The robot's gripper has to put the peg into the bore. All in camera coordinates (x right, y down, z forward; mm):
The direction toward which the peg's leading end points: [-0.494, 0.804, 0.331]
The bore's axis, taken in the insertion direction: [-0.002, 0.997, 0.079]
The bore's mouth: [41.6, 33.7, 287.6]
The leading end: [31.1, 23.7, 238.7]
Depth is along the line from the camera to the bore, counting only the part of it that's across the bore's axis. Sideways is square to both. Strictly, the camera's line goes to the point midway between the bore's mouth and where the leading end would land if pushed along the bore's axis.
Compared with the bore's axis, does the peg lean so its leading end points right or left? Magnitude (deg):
left, 32°
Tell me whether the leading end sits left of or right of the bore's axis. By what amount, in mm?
left, 4 mm
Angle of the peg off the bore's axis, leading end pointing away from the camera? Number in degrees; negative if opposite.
+13
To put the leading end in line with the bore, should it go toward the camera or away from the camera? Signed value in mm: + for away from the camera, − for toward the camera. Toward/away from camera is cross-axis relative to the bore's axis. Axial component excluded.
+49
